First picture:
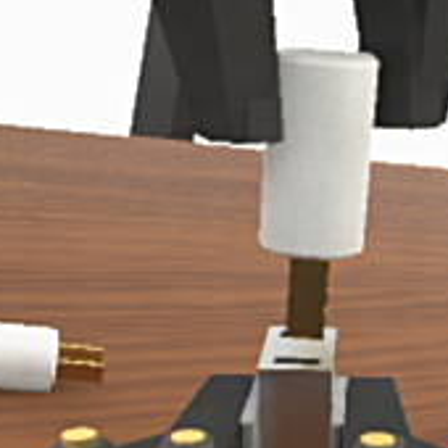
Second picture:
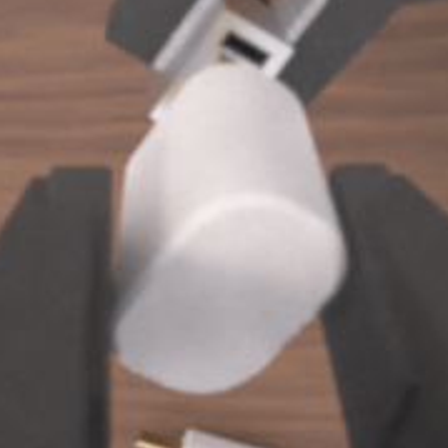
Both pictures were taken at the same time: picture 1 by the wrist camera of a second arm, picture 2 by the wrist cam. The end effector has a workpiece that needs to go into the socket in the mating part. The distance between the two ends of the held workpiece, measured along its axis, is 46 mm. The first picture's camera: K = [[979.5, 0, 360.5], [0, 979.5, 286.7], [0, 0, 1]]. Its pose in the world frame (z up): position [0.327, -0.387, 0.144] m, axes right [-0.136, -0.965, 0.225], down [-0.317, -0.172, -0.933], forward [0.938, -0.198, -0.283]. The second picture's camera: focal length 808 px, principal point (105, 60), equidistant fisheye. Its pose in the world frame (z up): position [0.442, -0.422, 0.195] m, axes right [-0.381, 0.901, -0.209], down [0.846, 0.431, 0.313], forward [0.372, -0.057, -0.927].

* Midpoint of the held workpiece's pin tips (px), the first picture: (307, 326)
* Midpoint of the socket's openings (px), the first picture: (299, 347)
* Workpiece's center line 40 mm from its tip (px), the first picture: (323, 89)
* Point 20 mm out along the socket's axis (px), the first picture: (298, 232)
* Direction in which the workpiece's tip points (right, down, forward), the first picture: [-0.08, 0.95, 0.30]
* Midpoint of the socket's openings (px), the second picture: (221, 84)
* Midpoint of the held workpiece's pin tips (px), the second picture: (209, 99)
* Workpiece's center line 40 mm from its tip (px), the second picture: (222, 272)
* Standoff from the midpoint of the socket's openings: 3.1 mm
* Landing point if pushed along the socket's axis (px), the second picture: (207, 89)
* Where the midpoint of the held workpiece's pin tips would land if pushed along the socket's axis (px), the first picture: (307, 343)

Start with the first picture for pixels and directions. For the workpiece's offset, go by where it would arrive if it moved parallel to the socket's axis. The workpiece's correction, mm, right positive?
-1.4 mm

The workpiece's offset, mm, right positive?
1.4 mm

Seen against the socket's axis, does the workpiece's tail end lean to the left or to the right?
Right

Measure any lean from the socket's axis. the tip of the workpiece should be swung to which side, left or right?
right

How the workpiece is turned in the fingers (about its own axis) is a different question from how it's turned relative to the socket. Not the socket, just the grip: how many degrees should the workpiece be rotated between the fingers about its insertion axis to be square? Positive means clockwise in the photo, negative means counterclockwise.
-31°

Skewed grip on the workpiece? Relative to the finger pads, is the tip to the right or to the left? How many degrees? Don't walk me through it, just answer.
Left, 4°

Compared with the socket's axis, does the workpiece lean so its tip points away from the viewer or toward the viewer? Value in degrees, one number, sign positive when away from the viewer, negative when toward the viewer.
0

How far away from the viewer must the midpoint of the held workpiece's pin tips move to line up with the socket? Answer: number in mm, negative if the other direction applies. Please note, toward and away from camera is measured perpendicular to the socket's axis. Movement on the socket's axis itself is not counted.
-1.8

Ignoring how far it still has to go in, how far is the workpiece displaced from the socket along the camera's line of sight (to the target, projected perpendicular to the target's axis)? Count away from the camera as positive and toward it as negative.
+1.8 mm
